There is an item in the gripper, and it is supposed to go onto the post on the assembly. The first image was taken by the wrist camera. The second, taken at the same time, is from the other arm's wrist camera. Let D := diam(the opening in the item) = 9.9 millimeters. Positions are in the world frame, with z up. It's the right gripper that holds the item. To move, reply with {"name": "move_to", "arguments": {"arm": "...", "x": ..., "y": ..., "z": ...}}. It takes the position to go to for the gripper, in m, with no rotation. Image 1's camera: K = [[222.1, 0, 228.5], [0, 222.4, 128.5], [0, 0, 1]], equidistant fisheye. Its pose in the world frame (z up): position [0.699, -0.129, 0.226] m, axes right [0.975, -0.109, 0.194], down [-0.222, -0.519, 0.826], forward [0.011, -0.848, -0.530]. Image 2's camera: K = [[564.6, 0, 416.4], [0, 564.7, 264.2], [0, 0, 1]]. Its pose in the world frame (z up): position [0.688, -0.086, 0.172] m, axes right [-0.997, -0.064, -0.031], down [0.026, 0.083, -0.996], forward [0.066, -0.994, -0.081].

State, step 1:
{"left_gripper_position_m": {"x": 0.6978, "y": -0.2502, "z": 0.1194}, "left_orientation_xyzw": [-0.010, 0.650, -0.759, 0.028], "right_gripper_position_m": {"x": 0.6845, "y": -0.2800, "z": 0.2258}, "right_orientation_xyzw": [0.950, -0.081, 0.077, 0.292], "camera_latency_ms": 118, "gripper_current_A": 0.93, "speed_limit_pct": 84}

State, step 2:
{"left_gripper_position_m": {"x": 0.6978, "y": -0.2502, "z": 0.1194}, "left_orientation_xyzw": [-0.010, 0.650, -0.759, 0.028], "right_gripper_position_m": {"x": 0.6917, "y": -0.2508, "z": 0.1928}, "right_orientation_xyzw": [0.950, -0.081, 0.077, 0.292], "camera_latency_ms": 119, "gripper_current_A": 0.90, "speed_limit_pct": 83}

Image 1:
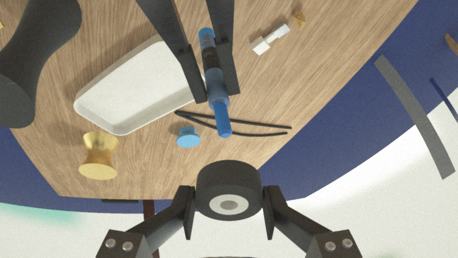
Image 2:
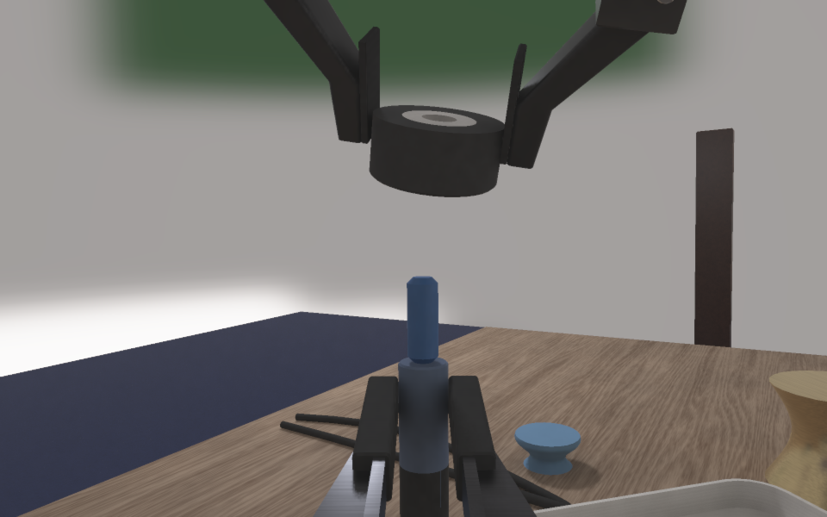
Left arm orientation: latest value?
[-0.010, 0.650, -0.759, 0.028]
